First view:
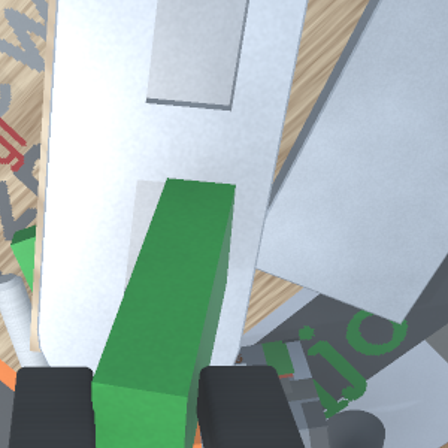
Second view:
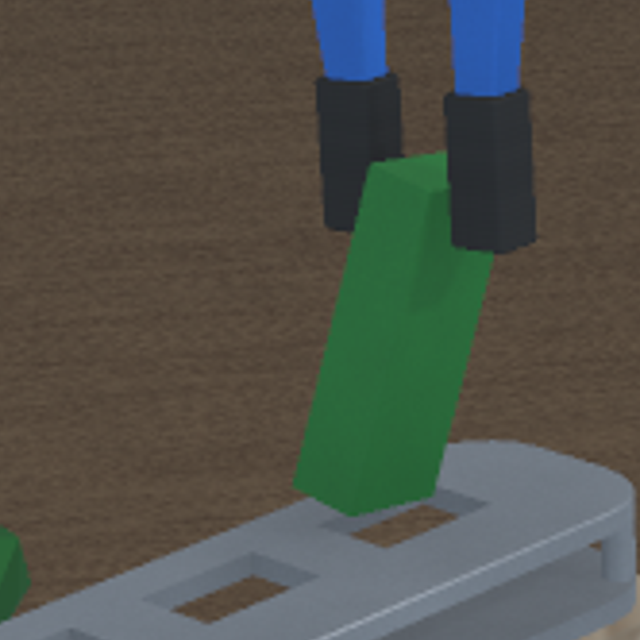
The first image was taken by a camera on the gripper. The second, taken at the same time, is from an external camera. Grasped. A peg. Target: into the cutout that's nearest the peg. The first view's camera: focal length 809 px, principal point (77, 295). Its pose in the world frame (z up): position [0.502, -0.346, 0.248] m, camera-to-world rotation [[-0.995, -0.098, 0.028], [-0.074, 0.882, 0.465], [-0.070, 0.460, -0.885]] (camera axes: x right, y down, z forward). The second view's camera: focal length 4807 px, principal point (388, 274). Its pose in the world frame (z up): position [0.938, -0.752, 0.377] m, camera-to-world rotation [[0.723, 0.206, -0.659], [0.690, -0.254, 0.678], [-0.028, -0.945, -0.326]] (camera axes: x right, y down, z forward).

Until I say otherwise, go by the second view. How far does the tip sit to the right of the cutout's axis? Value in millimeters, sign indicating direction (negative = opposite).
-5.8
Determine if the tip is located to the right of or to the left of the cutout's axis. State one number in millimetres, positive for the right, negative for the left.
-5.8
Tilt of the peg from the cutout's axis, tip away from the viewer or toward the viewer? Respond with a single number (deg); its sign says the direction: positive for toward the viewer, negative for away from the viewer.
0
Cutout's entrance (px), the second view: (404, 514)
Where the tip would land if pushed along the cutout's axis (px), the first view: (196, 224)
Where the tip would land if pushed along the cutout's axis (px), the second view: (363, 516)
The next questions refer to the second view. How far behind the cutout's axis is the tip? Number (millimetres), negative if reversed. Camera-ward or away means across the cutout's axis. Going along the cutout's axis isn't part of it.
-0.1
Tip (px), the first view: (197, 232)
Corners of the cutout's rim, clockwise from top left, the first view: (137, 179), (218, 187), (199, 303), (123, 295)
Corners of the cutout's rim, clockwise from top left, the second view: (316, 525), (422, 481), (491, 503), (385, 548)
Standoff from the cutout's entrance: 3.7 mm
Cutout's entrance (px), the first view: (169, 243)
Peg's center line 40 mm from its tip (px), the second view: (426, 234)
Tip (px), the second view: (363, 491)
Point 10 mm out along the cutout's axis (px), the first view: (171, 268)
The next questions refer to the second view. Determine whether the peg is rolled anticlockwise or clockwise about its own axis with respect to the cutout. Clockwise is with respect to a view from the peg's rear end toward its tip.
Anticlockwise
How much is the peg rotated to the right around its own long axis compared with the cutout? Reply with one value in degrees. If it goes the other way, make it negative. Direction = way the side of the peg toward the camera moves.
+5
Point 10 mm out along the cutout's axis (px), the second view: (402, 449)
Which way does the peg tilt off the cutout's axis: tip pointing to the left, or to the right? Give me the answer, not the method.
Left
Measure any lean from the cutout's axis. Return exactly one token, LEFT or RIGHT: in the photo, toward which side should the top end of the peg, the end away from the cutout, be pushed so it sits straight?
LEFT
